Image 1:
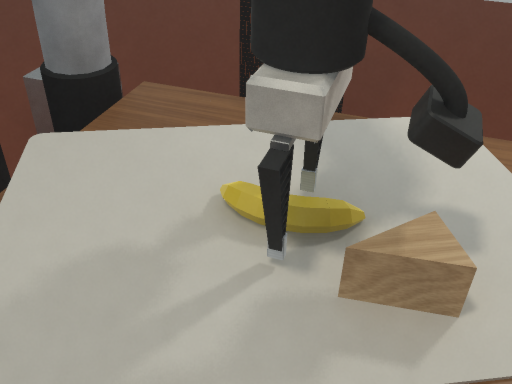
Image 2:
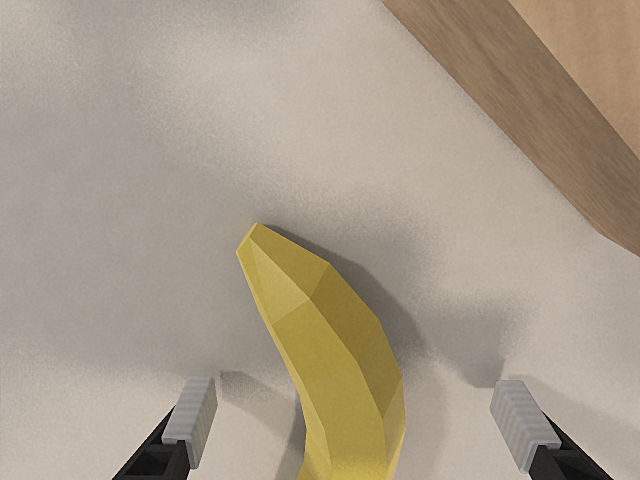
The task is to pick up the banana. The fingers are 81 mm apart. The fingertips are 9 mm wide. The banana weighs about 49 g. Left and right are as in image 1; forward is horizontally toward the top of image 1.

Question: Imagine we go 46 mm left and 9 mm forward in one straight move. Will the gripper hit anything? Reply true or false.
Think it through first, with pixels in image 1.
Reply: Path of the gripper's tip: (293, 219) to (234, 211)
Height above the table: 7 mm to 7 mm
Nothing is in the way.
Answer: false
